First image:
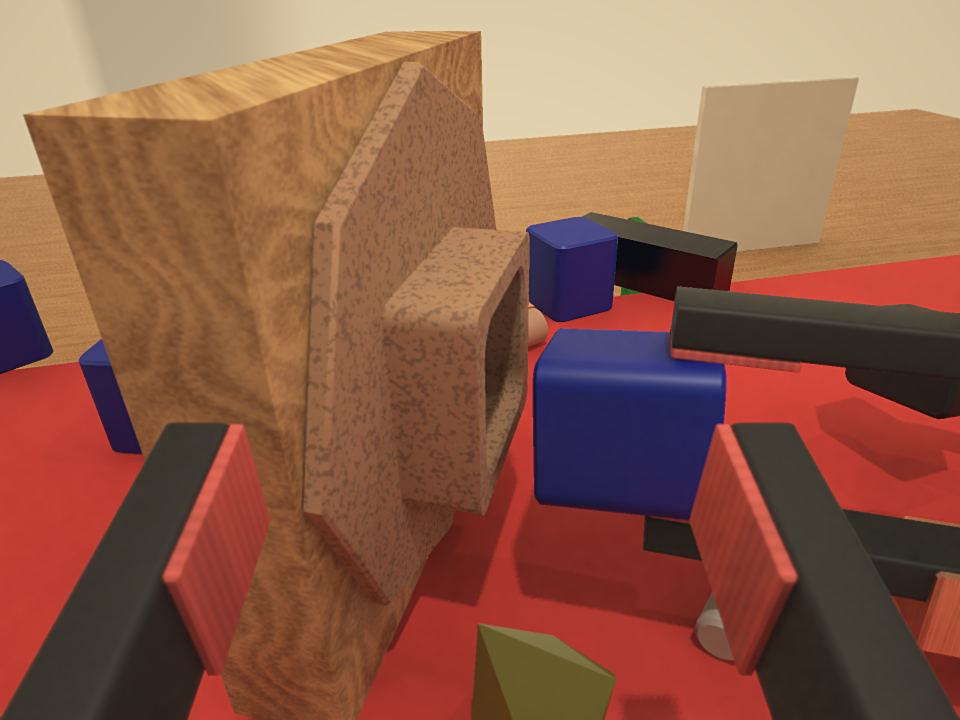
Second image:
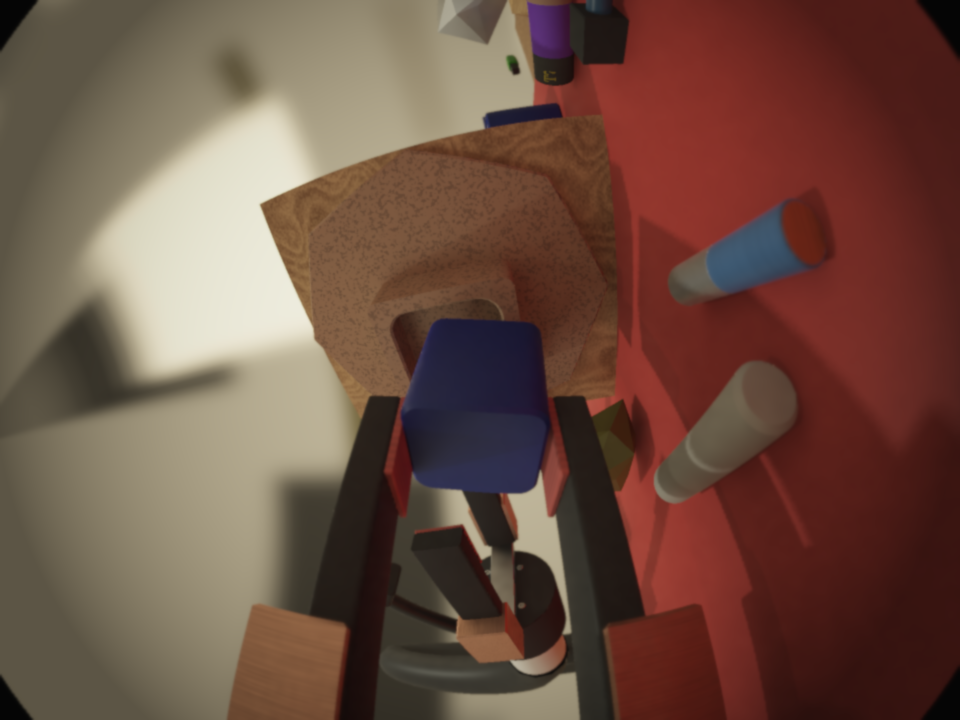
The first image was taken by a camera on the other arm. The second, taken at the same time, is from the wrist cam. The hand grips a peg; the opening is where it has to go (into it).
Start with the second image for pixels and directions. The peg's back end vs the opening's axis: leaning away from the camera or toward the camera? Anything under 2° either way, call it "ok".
ok
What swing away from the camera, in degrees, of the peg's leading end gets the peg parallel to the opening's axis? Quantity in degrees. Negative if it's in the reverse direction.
+1
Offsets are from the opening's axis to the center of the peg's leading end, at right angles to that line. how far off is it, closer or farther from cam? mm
closer, 3.9 mm
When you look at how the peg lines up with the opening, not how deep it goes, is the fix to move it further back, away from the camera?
Yes
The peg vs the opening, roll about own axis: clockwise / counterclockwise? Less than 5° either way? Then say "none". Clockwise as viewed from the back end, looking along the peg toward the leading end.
clockwise
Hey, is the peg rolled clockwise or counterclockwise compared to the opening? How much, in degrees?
12° clockwise
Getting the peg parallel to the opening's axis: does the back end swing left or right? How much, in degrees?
4° right
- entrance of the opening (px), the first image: x=507, y=367
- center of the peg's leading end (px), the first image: x=546, y=411
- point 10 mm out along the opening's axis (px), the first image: x=544, y=371
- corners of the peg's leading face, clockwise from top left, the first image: x=557, y=328, x=558, y=445, x=534, y=506, x=531, y=368
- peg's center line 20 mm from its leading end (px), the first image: x=621, y=417
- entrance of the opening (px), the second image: x=453, y=353
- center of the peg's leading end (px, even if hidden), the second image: x=484, y=363
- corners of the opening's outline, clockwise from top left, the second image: x=386, y=318, x=496, y=296, x=514, y=385, x=419, y=399
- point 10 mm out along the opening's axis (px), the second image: x=452, y=368
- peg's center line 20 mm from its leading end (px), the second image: x=480, y=400
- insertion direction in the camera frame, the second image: [0.01, -0.60, 0.80]
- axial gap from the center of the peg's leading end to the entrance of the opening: 10.9 mm
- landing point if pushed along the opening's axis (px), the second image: x=484, y=347
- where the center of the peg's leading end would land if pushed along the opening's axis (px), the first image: x=507, y=406
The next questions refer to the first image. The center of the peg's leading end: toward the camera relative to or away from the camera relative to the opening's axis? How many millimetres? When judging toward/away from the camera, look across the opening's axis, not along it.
7.5 mm away
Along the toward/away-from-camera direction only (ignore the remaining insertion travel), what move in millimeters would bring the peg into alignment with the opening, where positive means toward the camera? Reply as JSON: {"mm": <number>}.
{"mm": 7.5}
